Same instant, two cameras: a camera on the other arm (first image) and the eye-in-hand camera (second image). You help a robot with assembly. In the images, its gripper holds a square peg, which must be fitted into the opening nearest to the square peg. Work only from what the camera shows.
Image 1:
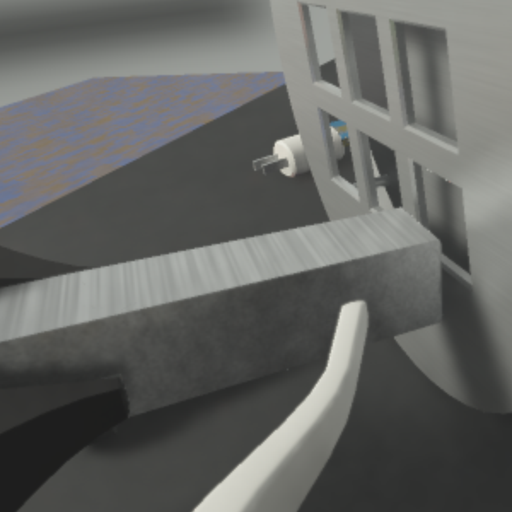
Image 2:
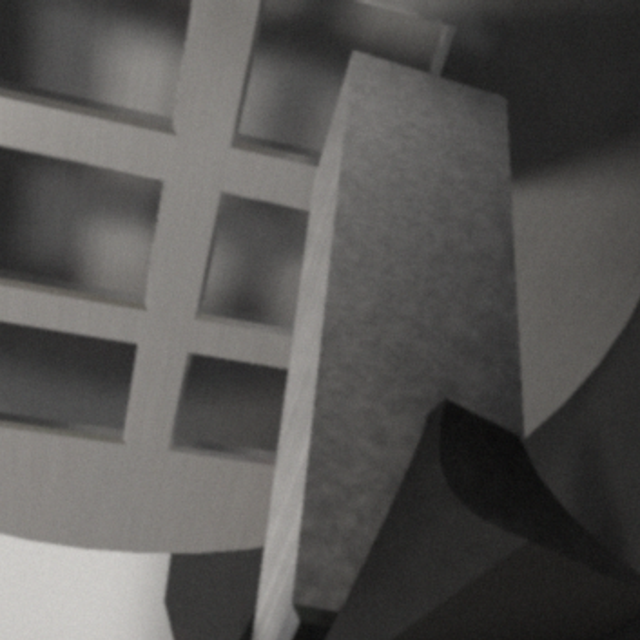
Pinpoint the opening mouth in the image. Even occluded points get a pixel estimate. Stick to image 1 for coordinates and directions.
(439, 222)

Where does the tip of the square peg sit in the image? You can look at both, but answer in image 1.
(424, 262)

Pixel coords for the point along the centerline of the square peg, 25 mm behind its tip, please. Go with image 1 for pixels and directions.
(340, 283)

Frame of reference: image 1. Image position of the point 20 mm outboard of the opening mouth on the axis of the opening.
(374, 245)

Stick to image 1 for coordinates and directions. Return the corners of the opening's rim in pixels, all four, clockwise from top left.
(409, 161), (460, 190), (470, 287), (421, 249)

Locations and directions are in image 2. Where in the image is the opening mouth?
(339, 88)

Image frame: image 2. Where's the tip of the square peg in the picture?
(406, 137)

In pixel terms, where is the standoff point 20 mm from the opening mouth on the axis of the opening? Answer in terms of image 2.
(343, 155)

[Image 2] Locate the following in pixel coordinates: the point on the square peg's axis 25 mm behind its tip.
(402, 229)

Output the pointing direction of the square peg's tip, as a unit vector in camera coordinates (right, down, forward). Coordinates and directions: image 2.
[0.02, -0.78, 0.62]

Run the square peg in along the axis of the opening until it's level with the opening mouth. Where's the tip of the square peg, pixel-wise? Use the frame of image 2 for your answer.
(404, 121)

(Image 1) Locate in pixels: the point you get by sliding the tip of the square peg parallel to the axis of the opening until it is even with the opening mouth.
(438, 256)

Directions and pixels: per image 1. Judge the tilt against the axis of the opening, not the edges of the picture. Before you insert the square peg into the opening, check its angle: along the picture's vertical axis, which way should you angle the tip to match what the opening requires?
Up

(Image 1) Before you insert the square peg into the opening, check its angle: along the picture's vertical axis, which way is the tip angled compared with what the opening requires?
Down

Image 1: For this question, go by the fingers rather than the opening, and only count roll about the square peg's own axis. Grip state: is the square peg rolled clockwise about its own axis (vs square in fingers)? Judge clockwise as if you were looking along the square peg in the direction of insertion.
no

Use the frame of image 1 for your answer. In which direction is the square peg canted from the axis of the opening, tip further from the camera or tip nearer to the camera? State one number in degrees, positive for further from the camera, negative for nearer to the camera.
0

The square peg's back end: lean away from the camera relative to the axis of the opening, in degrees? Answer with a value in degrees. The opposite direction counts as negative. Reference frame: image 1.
0

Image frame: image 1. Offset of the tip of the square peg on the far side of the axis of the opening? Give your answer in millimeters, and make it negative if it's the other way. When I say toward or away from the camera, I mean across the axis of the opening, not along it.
8.9

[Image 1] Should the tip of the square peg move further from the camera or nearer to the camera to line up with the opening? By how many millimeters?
nearer, 8.9 mm

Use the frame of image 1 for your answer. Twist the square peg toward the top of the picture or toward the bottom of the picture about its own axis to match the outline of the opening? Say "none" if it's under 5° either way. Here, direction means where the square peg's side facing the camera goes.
none

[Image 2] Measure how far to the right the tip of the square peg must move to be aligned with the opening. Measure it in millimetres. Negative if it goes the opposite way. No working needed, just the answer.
-10.4

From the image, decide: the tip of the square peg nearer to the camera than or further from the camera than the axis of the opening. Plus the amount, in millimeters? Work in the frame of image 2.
further, 7.4 mm

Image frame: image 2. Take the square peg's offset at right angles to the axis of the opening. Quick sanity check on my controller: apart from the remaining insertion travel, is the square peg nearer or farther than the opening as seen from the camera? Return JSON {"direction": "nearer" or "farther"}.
{"direction": "farther"}
